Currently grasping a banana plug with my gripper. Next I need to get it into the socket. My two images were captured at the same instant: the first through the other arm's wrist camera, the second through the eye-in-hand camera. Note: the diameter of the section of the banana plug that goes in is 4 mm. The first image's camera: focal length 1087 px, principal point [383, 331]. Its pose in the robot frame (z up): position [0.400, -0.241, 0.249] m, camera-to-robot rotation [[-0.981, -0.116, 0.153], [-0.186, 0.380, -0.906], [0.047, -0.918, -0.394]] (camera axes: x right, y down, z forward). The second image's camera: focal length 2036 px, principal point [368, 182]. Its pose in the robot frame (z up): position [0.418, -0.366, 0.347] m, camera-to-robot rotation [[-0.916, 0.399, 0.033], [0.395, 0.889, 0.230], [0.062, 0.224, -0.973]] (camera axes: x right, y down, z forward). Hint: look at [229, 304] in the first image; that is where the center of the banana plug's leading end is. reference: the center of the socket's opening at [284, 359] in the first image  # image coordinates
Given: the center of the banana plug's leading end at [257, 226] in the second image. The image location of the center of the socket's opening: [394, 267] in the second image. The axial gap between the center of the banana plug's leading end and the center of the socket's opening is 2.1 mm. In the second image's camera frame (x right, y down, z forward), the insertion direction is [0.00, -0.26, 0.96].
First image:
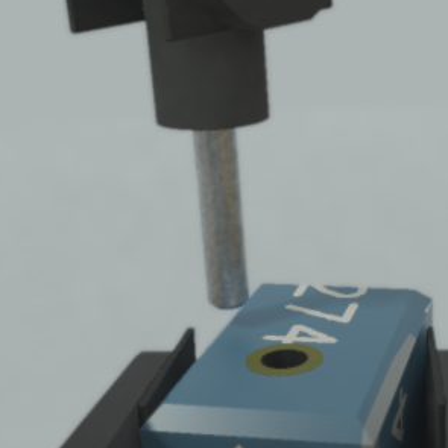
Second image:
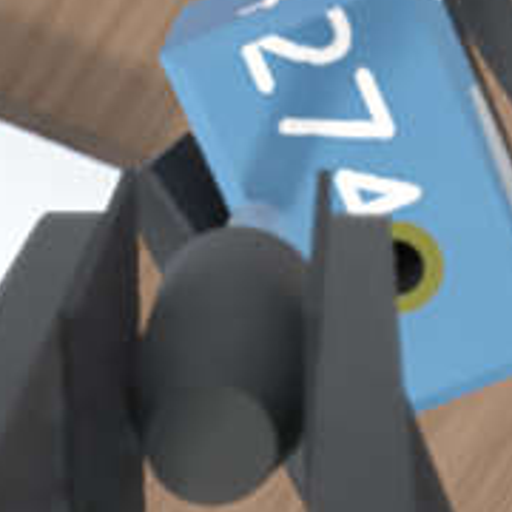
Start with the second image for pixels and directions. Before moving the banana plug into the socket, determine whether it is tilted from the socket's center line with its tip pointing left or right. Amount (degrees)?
0°
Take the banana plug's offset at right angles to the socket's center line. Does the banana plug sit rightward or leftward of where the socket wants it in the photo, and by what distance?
Leftward, 9.9 mm
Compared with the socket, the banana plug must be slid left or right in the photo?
Right
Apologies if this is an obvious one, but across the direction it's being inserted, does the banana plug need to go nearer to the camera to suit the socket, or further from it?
further
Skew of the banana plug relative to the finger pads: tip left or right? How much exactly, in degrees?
0°
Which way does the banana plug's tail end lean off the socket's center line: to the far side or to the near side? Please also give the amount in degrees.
Near side, 1°
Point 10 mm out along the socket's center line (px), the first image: [276, 254]
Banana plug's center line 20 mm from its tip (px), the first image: [211, 96]
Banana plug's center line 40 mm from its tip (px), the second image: [211, 440]
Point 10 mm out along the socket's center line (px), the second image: [396, 313]
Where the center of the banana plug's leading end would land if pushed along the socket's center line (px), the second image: [258, 217]
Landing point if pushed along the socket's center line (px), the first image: [230, 324]
